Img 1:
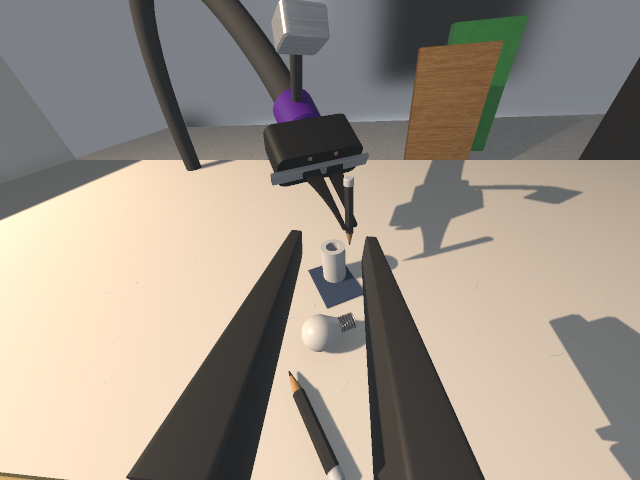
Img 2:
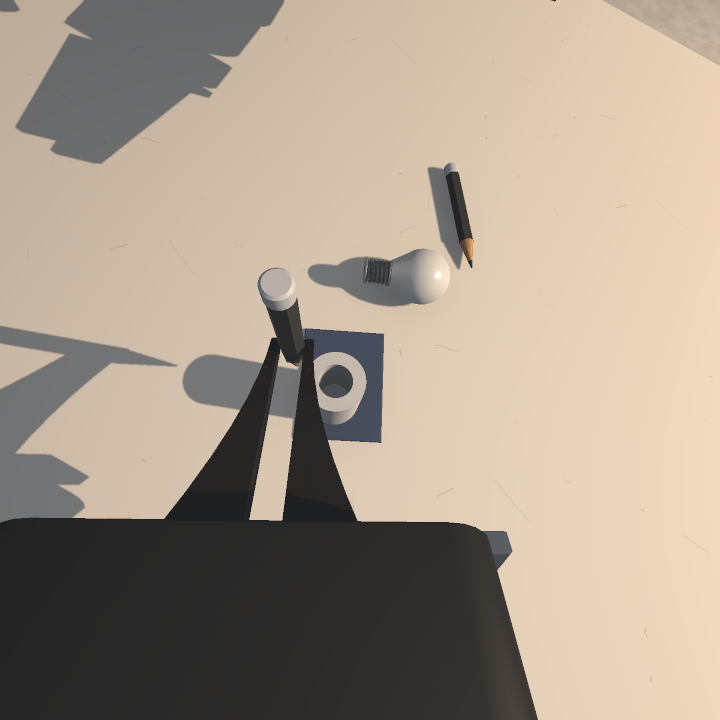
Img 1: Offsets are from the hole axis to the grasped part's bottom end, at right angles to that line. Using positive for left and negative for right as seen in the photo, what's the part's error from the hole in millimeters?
-21 mm
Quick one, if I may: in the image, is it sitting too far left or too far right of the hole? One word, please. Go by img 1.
right
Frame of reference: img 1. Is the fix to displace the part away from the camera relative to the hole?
No
